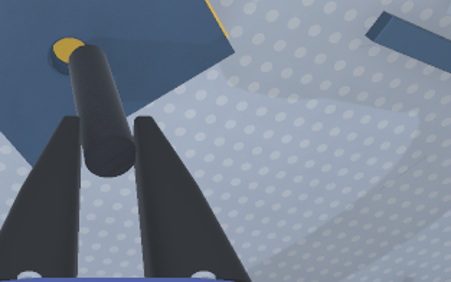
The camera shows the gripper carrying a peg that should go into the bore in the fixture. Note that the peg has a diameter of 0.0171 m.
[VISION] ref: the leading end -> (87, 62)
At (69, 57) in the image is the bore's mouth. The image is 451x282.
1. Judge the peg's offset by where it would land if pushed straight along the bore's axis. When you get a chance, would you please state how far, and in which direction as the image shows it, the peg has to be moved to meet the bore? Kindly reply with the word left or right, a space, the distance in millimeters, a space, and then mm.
left 8.0 mm
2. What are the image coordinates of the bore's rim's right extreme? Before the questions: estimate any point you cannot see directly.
(89, 59)
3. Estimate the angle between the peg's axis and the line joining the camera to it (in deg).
27 degrees
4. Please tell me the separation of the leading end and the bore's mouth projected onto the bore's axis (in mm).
7.7 mm
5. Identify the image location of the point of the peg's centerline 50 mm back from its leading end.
(103, 126)
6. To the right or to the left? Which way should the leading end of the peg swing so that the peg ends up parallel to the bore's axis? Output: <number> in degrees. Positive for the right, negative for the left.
8
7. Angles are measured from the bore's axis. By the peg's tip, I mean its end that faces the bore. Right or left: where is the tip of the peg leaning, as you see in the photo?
left
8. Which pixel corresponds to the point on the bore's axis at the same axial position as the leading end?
(68, 63)
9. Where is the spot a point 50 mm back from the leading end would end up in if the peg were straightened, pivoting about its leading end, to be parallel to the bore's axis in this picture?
(85, 113)
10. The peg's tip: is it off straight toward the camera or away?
Toward, by 6°.
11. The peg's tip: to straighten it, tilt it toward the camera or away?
Away, by 6°.
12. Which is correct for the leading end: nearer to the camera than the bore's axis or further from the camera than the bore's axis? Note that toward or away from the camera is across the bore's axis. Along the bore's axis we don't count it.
nearer
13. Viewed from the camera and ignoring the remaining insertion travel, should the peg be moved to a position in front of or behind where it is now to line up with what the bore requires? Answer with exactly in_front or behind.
behind
